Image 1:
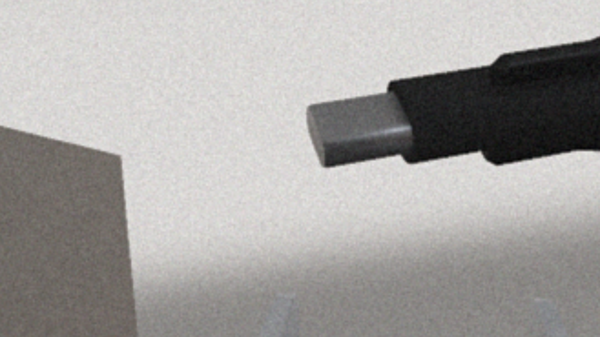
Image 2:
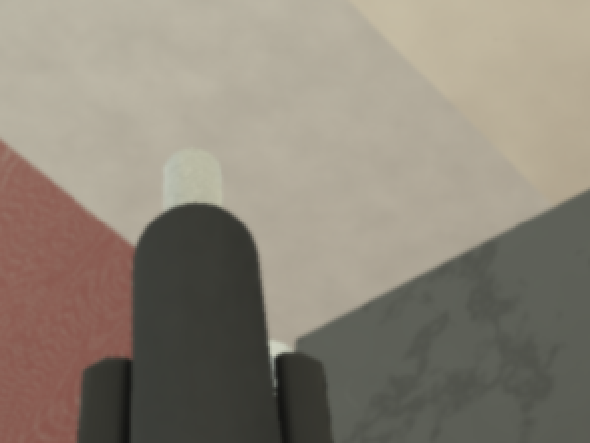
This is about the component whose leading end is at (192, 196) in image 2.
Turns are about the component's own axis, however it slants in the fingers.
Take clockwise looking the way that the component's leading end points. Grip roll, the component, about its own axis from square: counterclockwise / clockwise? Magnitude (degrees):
0 degrees
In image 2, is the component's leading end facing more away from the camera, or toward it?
Away
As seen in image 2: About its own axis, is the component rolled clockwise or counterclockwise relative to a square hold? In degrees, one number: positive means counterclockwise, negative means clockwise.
0
